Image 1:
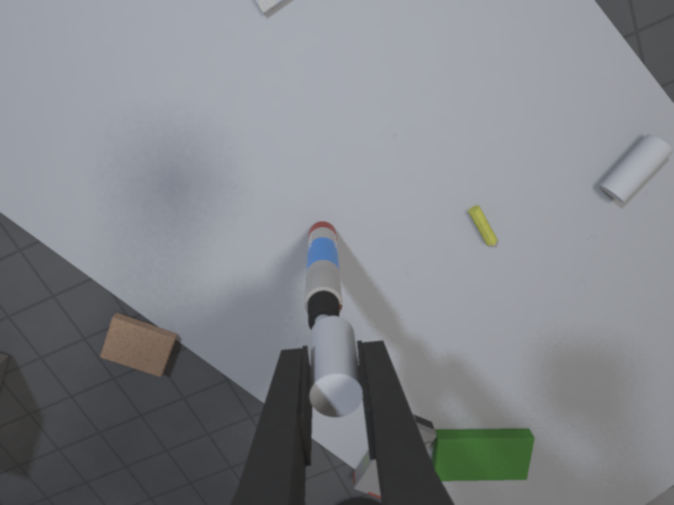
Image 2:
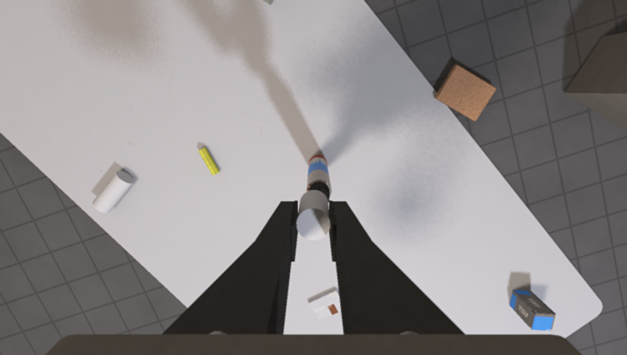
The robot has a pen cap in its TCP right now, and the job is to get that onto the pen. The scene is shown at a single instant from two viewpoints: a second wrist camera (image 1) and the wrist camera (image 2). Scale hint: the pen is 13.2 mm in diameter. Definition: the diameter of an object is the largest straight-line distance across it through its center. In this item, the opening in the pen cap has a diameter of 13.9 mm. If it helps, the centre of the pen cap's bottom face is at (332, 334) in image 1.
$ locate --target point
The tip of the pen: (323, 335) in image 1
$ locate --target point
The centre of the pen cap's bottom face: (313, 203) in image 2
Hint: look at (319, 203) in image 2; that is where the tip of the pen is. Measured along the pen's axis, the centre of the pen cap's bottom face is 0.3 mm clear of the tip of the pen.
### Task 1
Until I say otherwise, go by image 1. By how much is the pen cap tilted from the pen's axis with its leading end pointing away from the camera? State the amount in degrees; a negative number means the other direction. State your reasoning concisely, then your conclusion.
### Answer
If it were straight, the pen cap would be seen about 30° from end-on
It's seen about 31° from end-on
Its rear end leans 31 - 30 = 1° away from the camera, so its leading end points towards the camera
Answer: -1
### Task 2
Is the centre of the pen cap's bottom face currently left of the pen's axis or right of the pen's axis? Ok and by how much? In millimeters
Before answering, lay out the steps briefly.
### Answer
Leading end at (332, 334), pen at (323, 335)
Gap along the axis ≈ 0.3 mm
Pushed straight on, it lands at (332, 334)
Its miss has a component of 8.6 px right
Scale that way ≈ 2.75 px/mm
Offset = 8.6 / 2.75 = 3.1 mm
Answer: Right, 3.1 mm
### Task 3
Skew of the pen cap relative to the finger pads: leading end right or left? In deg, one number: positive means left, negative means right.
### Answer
1
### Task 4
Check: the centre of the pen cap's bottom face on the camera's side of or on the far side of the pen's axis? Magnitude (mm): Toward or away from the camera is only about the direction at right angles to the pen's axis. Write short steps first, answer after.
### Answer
Image 1: leading end at (332, 334), pen at (323, 335)
Image 2: leading end at (313, 203), pen at (319, 203)
Let g be the gap along the axis, d the offset away from image 1's camera, and s the offset to the right in image 1
s ≈ 3.1 mm
In image 1 it looks -0.1 mm out along the axis: 0.5 g + 0.86 d - 0.01 s = -0.1
In image 2 it looks -0.1 mm out along the axis: 0.29 g - 0.95 d - 0.11 s = -0.1
Solving: g = 0.2 mm, d = -0.2 mm
Answer: Camera's side, 0.2 mm
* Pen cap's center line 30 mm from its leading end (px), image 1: (335, 385)
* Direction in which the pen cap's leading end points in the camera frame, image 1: [-0.04, -0.37, 0.93]
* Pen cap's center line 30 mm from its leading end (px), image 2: (313, 221)
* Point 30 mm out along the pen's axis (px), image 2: (320, 221)
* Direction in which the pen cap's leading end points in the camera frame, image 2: [0.01, -0.21, 0.98]
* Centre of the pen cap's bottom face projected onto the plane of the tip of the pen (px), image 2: (313, 203)
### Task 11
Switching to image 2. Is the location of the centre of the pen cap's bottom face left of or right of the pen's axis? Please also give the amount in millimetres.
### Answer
Left, 3.1 mm
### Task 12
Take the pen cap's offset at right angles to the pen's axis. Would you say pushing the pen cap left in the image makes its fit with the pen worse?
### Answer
Yes
